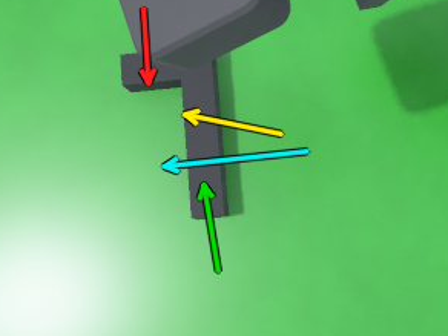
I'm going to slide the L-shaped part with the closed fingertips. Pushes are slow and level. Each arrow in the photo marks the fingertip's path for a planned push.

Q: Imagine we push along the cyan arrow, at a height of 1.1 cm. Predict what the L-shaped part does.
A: It slides, and turns clockwise by about 35° (seen from above).
